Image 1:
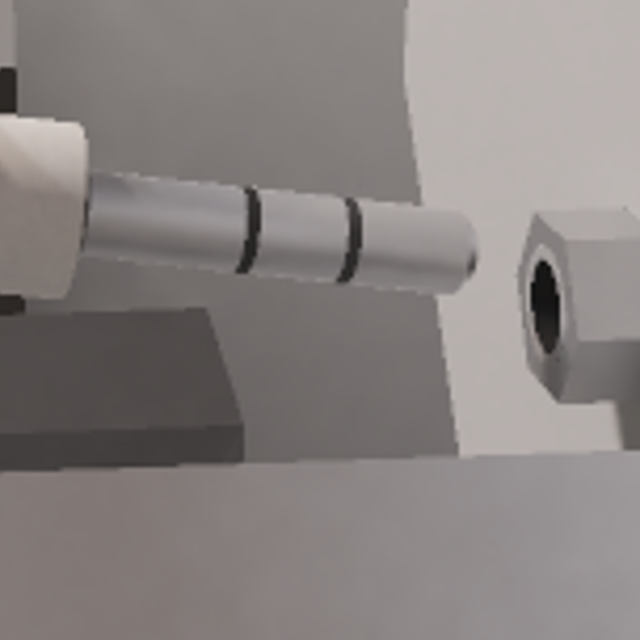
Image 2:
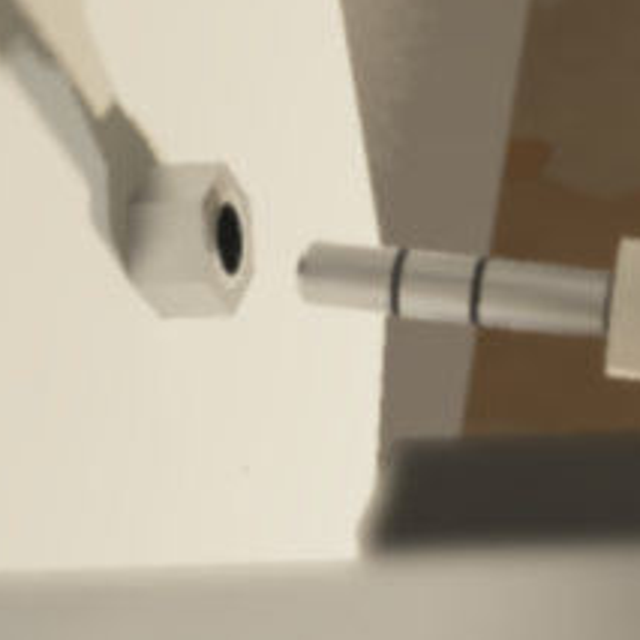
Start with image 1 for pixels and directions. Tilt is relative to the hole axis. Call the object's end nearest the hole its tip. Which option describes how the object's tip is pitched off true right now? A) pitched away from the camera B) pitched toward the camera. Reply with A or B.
A
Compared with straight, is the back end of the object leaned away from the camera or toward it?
Toward the camera
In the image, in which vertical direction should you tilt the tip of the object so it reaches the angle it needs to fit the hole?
Up
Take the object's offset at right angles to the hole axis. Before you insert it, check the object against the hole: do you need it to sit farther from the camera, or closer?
Farther
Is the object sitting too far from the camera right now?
No
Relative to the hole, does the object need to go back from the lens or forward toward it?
Back from the lens, 1.0 mm.
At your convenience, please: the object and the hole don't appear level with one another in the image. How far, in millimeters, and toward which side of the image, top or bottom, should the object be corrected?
Toward the bottom, 4.1 mm
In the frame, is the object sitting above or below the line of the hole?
Above
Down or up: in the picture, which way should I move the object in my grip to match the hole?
down
